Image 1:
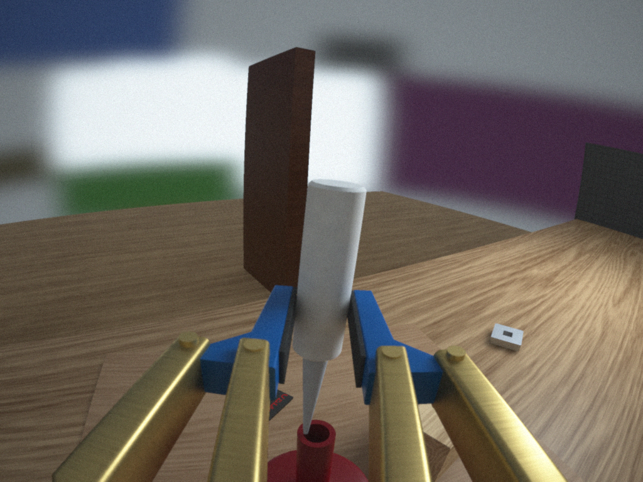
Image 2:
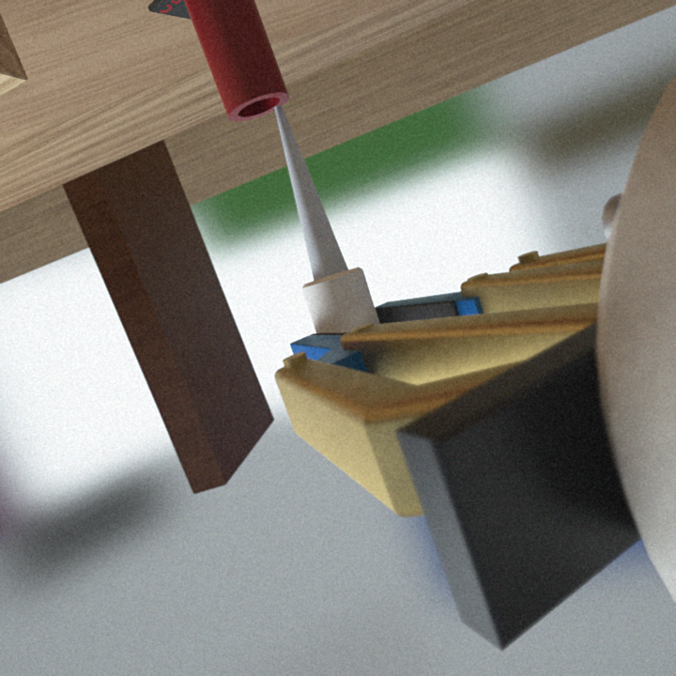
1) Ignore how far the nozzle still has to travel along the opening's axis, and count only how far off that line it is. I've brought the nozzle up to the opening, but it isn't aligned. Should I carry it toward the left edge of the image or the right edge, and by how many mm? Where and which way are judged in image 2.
The left edge, 4.6 mm
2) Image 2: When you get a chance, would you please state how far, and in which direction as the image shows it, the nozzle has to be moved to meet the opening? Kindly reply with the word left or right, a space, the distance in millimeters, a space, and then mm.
left 4.6 mm
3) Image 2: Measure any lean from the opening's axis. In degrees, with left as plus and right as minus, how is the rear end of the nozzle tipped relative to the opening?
+2.7°
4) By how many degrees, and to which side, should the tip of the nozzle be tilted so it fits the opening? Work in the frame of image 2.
2.7° to the left
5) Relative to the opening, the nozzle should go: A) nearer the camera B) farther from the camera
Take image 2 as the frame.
A
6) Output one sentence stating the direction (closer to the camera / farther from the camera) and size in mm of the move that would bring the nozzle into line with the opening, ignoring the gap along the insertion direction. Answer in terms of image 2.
Move it 0.9 mm closer to the camera.
